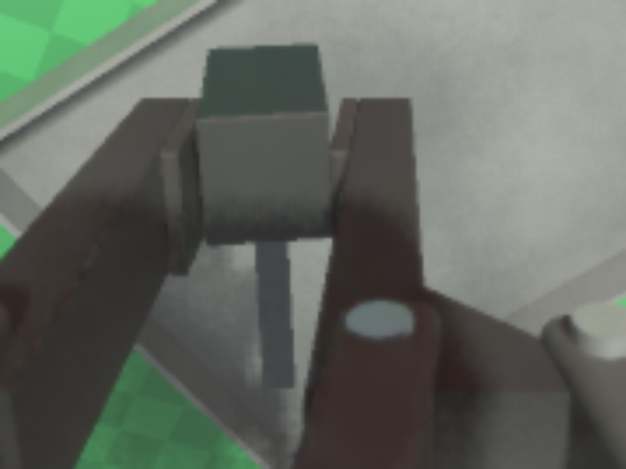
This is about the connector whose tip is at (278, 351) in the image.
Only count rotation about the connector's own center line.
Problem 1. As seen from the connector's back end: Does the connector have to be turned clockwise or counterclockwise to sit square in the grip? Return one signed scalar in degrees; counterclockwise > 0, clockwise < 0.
-8.6
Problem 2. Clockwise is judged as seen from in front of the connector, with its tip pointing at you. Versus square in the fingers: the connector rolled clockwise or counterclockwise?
Clockwise
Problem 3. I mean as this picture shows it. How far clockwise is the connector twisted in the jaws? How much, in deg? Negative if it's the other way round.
-8.6
